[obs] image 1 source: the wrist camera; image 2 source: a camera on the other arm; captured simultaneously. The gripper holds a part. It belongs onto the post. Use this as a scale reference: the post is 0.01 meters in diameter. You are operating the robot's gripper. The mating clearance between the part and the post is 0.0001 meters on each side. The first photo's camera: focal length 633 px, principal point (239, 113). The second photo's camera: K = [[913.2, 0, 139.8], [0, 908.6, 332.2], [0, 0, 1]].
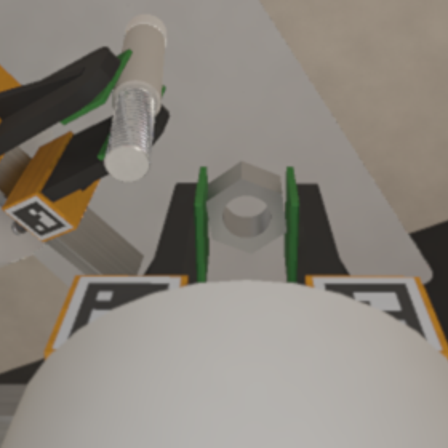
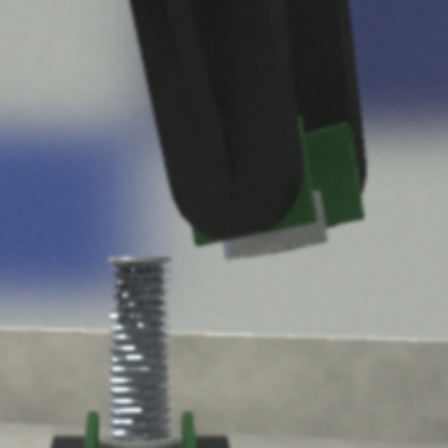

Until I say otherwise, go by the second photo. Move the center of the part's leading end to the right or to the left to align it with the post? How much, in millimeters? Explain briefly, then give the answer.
Leading end at (275, 251), post at (140, 257)
Gap along the axis ≈ 1.5 mm
Pushed straight on, it lands at (275, 260)
Its miss has a component of 134.6 px to the right
Scale that way ≈ 6.3 px/mm
Offset = 134.6 / 6.3 = 21.4 mm
Answer: left, 21.4 mm

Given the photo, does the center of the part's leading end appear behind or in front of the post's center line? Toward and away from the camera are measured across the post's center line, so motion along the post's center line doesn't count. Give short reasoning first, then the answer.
The second photo: leading end at (275, 251), post at (140, 257)
The first photo: leading end at (246, 197), post at (127, 164)
Let g be the gap along the axis, d the offset away from the second photo's camera, and s the offset to the right in the second photo
s ≈ 21.3 mm
In the second photo it looks 1.0 mm out along the axis: 1.0 g - 0.03 d = 1.0
In the first photo it looks 27.0 mm across the axis (right is positive): 0.72 d + 0.69 s = 27.0
Solving: g = 1.5 mm, d = 17.1 mm
Answer: behind

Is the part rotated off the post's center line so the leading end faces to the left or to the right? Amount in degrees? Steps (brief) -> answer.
Leading end at (275, 251)
10 mm back along its center line: (265, 193)
If it were straight, that would be at (275, 192)
The difference has a component of 10.1 px to the left
At about 6.04 px/mm, that's 10.1 / 6.04 = 1.7 mm
Its rear end leans asin(1.7 / 10) = 10° that way, so its leading end points to the right
Answer: right, 10°
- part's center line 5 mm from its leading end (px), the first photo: (246, 208)
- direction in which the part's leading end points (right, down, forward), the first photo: [0.01, -0.37, 0.93]
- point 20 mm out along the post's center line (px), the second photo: (140, 124)
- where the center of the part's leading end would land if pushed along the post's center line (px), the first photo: (246, 193)
